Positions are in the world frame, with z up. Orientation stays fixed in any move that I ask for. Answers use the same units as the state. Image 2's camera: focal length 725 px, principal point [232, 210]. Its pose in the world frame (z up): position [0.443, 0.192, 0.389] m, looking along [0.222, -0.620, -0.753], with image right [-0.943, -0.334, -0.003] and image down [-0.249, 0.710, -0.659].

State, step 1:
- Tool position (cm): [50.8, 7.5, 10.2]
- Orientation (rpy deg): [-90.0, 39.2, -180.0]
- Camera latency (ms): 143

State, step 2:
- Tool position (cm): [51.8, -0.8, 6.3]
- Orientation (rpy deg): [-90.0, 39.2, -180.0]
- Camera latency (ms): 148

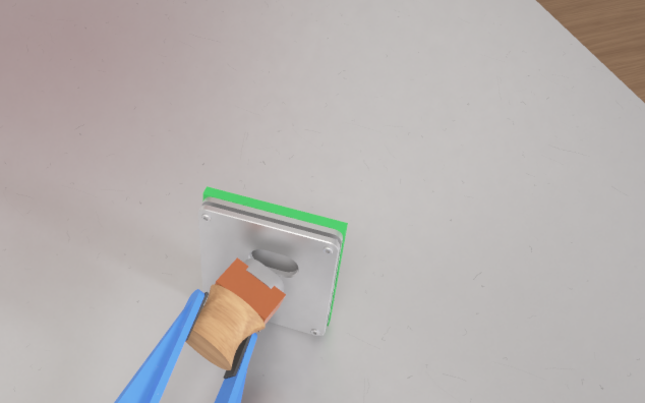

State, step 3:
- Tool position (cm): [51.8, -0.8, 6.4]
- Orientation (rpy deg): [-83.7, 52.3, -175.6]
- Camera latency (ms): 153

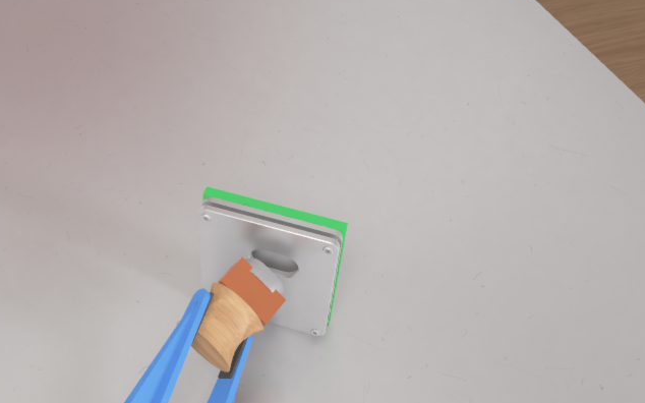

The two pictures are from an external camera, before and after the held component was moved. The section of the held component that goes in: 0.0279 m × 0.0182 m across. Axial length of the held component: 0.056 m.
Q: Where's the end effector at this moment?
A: [51.8, -0.8, 6.4]
